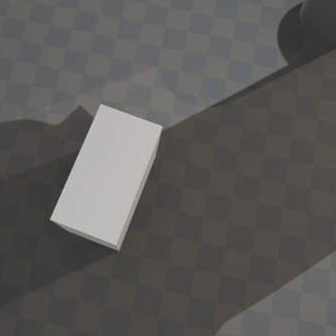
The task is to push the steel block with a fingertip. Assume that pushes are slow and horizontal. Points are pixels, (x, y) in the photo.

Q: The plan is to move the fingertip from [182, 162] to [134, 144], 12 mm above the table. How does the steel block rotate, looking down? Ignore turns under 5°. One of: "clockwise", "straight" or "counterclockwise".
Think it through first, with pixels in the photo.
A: In the photo, it goes mostly left.
The center of mass is at [110, 183]. Projected to the push's height, it's at [111, 189].
The push's line passes above the center of mass.
Pushing left, above the center of mass, turns it counterclockwise.
Answer: counterclockwise
